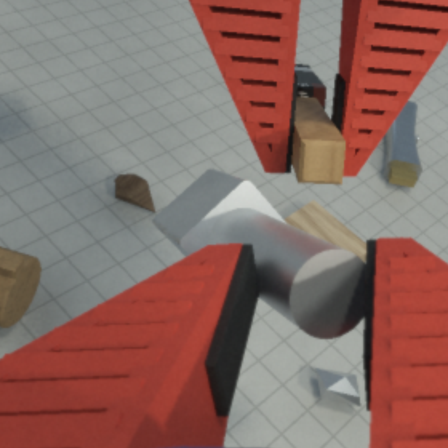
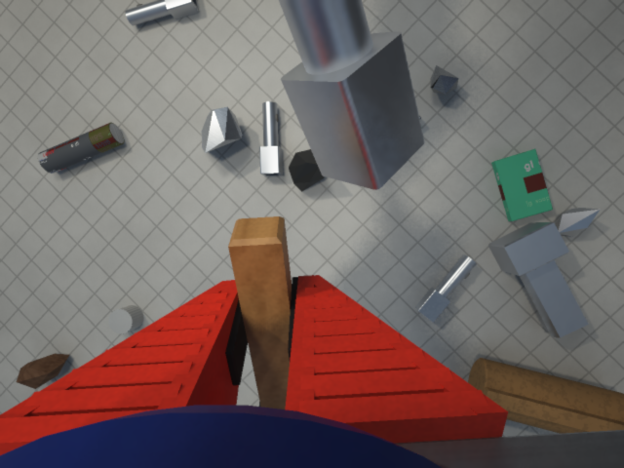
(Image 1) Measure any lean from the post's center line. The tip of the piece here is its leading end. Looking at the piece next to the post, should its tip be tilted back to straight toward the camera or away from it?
Its tip should be tilted back toward the camera.
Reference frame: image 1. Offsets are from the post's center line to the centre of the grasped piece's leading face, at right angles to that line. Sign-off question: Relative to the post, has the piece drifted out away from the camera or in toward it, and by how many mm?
Out away from the camera, 6.1 mm
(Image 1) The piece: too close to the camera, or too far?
Too far
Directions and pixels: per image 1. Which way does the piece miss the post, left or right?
left
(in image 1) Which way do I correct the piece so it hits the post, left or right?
right
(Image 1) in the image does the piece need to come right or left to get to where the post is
right
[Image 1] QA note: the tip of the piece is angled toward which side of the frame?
Left
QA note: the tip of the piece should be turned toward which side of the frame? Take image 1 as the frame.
Right
